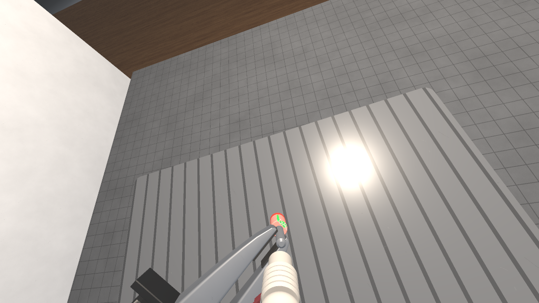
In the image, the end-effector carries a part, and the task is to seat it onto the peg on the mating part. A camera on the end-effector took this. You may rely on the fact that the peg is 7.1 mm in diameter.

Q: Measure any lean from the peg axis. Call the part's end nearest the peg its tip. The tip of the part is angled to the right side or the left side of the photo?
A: It is angled to the right side.
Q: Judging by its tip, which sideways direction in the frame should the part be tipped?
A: Left
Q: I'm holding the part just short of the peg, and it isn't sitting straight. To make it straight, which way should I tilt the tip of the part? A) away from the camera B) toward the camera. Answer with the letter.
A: A
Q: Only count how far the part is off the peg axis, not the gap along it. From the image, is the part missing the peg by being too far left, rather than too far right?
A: Yes
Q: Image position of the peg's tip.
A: [281, 244]
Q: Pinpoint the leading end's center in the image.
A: [280, 261]
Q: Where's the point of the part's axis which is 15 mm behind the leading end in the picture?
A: [280, 281]
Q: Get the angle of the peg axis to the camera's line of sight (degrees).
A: 22.4
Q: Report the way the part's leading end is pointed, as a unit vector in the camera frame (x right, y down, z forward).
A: [0.05, -0.12, 0.99]
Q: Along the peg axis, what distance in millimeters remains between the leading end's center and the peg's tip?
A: 24.2 mm
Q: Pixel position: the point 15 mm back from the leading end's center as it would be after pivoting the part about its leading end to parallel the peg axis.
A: [282, 276]
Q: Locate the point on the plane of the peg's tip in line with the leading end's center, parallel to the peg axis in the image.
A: [278, 244]
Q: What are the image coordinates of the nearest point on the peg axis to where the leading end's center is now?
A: [284, 261]
